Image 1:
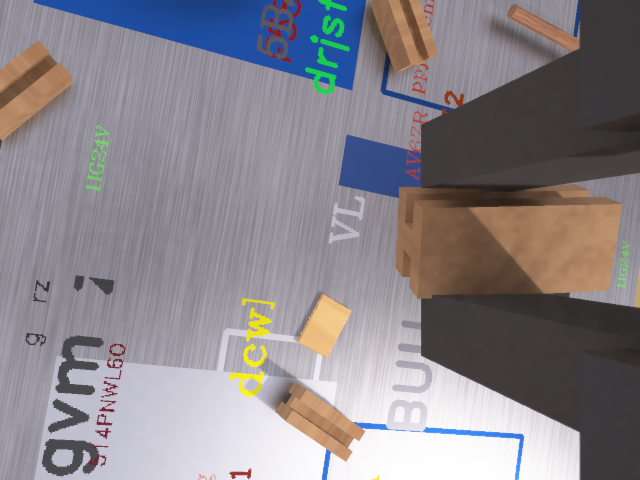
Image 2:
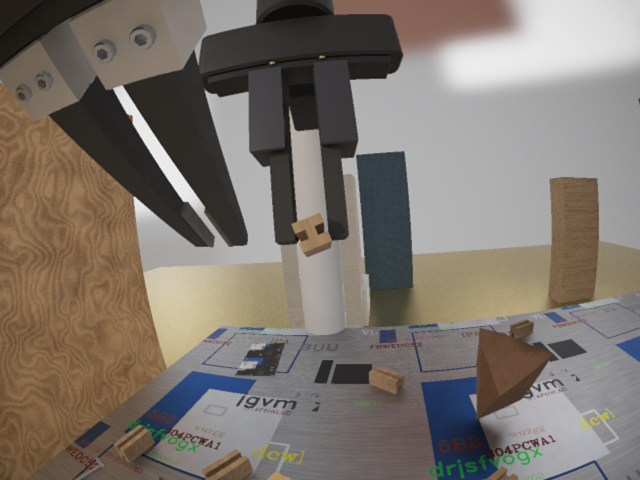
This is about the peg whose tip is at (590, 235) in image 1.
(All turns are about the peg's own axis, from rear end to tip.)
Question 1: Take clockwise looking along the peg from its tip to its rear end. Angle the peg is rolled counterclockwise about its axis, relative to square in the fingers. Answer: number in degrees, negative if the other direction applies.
+17.4
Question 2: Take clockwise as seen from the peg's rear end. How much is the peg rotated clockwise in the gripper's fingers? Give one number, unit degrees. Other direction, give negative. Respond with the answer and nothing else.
+17.4
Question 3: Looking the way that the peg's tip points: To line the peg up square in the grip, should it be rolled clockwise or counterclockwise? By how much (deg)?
Counterclockwise, 17.4°
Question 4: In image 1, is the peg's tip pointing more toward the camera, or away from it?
Away
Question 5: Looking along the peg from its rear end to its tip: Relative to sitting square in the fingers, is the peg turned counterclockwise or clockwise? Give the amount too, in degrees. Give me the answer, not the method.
Clockwise, 17.4°
